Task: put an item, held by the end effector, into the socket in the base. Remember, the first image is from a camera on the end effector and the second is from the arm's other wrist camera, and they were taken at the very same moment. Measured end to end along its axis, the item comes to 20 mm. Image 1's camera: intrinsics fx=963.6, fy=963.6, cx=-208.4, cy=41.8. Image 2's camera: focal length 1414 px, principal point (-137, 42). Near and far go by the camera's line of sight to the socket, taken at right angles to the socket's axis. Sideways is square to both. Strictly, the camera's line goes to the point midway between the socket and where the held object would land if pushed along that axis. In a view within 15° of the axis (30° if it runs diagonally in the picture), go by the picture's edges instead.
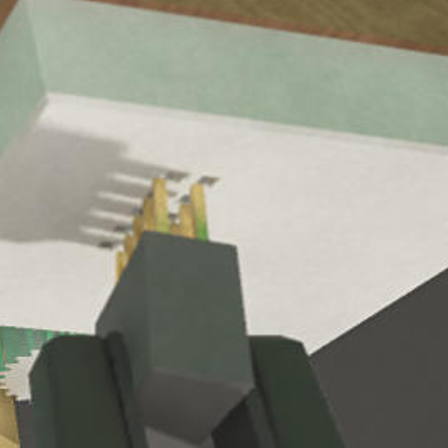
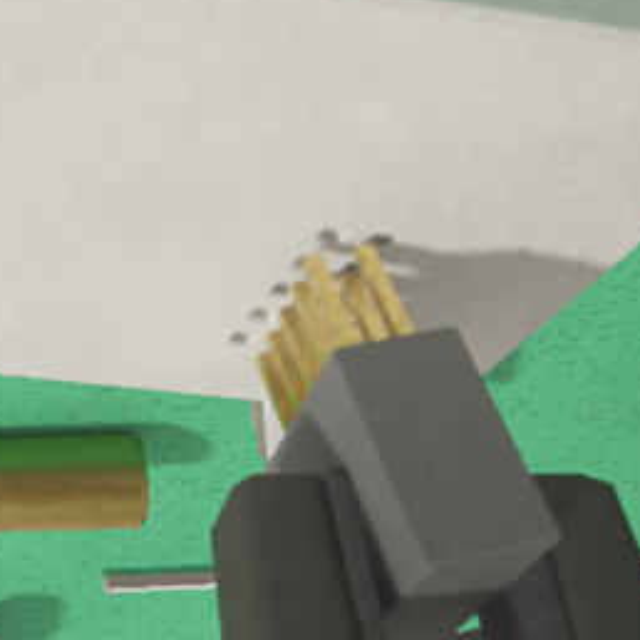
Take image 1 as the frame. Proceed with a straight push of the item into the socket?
Not yet. Tilt the item's back end 10° right and 6° to the far side, pivoting on its leading end. Twist it 12° clockwise, as seen from its back end. Then guide it straight in.
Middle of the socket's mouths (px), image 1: (154, 215)
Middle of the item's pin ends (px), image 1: (156, 222)
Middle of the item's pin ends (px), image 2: (309, 305)
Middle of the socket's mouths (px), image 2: (307, 293)
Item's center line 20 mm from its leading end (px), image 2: (439, 600)
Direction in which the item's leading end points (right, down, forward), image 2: [-0.20, -0.77, 0.61]
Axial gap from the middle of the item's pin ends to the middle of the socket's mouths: 0.0008 m
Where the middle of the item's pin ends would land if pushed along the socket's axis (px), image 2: (307, 294)
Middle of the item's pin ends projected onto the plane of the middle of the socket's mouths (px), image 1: (154, 215)
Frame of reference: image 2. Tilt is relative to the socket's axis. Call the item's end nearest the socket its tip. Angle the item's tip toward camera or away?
away
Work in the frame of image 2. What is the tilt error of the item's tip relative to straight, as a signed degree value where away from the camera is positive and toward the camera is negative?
-5°
